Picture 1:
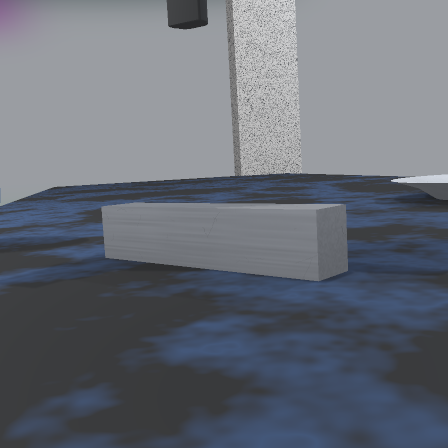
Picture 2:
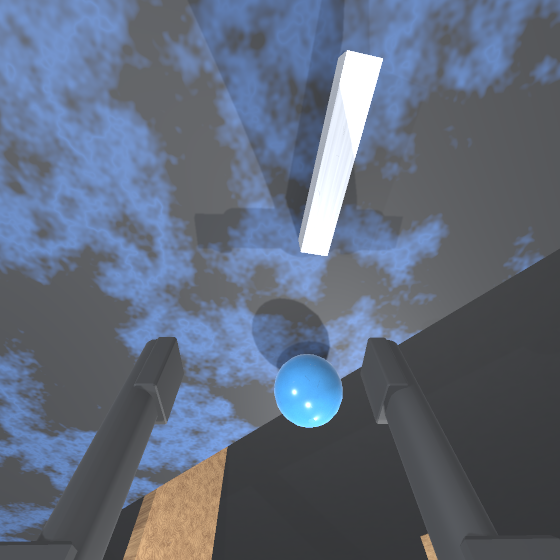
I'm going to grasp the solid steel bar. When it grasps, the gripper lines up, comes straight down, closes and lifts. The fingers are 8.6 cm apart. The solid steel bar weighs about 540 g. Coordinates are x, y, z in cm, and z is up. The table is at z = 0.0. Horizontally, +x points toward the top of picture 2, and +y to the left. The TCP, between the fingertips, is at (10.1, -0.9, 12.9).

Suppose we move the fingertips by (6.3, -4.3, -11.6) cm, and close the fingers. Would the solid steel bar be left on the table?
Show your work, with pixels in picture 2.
Open fingertips: (272, 171) and (392, 173)
Their height above the table: 1.3 cm
Way in: clear.
The fingers overlap it by 1.3 cm from their tips.
Width at the pads: 2.4 cm
Once gripped, the pads press on it head-on.
Weight: about 540 g
Center of mass: (332, 167), 0.3 cm horizontally from the middle of where it's gripped
The pads can hold that.
Answer: No.

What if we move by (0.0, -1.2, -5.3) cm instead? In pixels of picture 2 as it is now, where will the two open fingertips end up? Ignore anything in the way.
(224, 293) and (360, 294)

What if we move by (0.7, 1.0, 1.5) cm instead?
(142, 370) and (350, 370)
